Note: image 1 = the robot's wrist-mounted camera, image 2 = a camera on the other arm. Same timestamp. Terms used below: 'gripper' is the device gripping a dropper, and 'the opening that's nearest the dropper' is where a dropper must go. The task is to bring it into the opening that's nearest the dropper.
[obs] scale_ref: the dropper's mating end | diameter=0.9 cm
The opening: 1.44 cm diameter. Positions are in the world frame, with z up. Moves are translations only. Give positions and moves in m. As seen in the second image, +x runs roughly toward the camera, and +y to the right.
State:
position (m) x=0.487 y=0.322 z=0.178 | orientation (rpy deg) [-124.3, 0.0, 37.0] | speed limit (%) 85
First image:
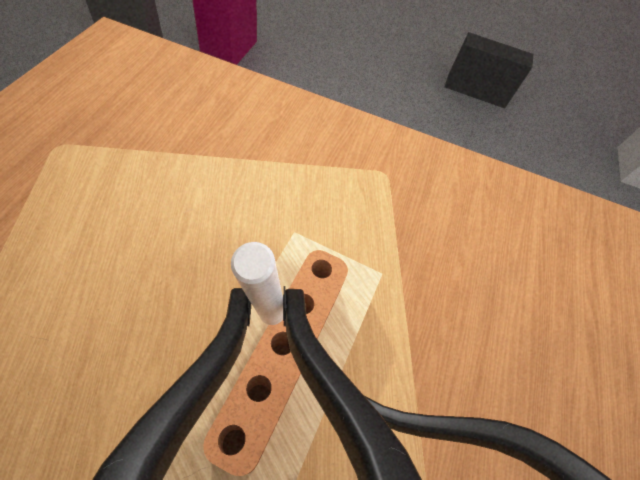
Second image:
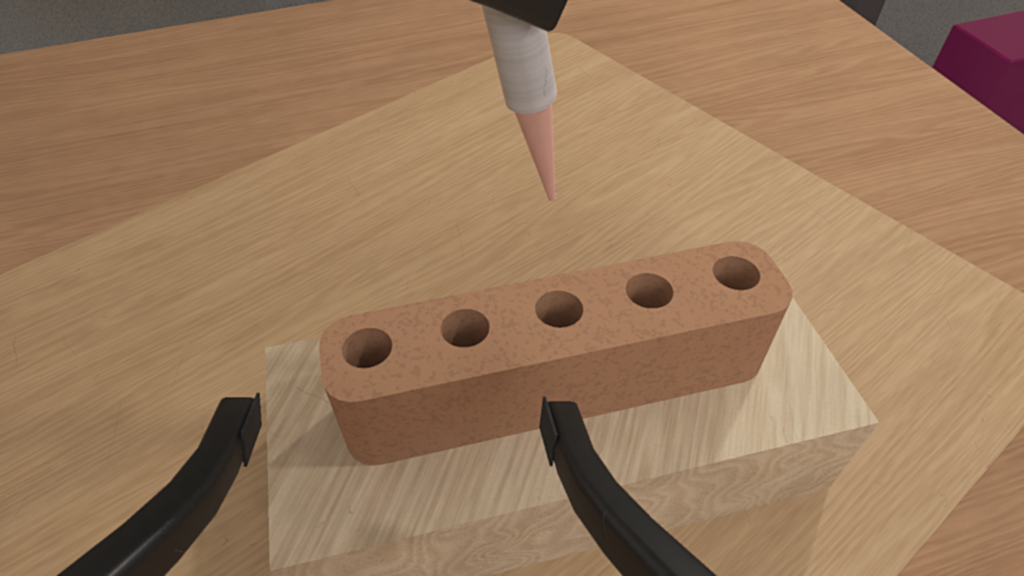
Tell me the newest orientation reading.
[-124.3, 0.0, 37.0]
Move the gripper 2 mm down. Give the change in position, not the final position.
x=0.000 y=0.000 z=-0.002
